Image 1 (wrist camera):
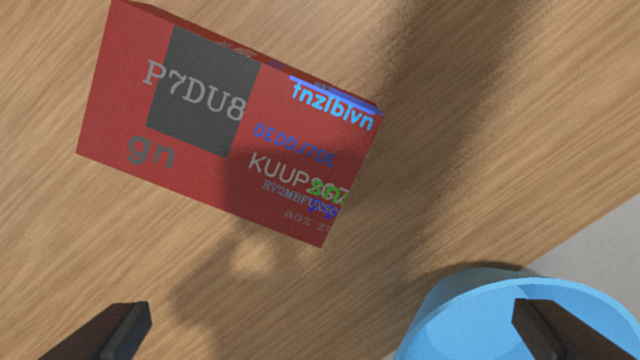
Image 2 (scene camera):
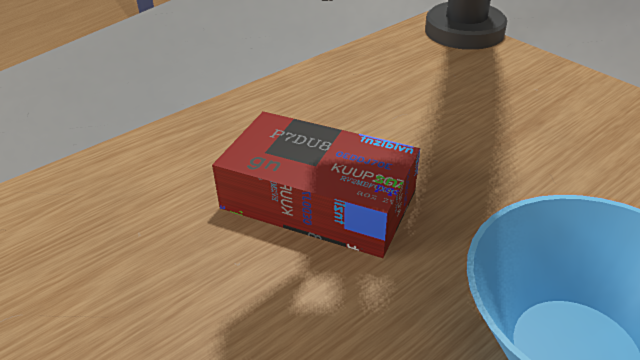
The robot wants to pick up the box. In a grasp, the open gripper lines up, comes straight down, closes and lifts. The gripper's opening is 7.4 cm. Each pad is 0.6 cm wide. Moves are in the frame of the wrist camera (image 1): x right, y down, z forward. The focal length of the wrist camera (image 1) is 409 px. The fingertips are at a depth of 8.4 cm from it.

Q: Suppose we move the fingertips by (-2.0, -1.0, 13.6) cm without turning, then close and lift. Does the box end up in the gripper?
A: No.

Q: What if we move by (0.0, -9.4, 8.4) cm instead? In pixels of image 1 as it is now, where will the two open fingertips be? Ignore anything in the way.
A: (235, 18) and (415, 14)

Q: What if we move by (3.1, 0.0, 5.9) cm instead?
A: (307, 258) and (520, 255)

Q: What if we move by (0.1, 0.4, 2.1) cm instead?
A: (188, 302) and (477, 299)

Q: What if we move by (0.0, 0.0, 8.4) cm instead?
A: (235, 246) and (415, 244)

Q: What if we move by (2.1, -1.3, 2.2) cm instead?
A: (266, 236) and (552, 233)
